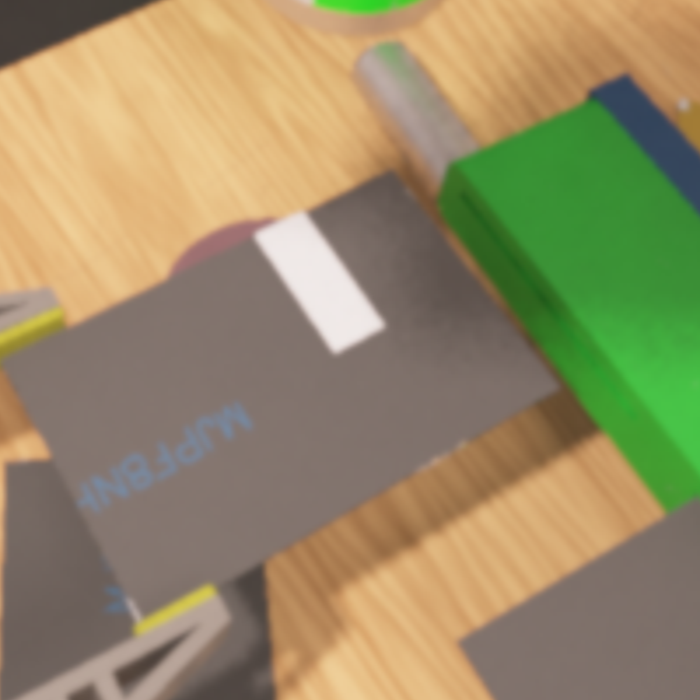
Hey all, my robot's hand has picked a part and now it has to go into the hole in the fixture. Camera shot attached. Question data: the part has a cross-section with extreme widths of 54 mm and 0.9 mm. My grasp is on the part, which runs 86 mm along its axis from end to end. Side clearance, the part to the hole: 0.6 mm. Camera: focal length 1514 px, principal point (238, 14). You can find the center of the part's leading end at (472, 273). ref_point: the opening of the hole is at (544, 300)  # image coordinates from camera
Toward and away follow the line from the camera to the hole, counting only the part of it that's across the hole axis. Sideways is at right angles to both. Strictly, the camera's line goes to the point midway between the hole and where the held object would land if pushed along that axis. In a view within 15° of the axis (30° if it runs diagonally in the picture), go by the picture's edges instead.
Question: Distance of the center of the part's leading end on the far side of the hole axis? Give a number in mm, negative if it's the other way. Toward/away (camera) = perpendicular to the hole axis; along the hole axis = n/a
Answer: 0.8
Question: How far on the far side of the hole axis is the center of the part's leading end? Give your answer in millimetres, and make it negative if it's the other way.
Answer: 0.8
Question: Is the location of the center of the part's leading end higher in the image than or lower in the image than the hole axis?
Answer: higher
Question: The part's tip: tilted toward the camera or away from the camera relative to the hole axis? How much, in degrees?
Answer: 0°
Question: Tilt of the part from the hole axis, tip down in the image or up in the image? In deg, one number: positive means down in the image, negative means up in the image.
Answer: -2
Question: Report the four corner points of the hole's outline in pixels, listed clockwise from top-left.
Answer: (463, 191), (636, 415), (633, 420), (461, 197)
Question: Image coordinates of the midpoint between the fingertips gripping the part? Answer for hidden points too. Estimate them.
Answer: (134, 452)
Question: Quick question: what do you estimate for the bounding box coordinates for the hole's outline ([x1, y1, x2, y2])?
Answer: [461, 191, 636, 420]
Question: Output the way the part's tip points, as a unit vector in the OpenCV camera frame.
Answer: [0.86, -0.36, 0.37]
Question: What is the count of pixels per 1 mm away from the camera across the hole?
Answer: 2.4
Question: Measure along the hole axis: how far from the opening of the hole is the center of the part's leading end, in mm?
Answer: 10.4 mm
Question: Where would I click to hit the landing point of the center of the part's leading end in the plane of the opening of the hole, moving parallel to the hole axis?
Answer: (516, 251)
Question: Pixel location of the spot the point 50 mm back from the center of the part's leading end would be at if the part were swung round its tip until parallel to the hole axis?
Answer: (245, 385)
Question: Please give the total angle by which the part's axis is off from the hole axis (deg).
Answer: 2°
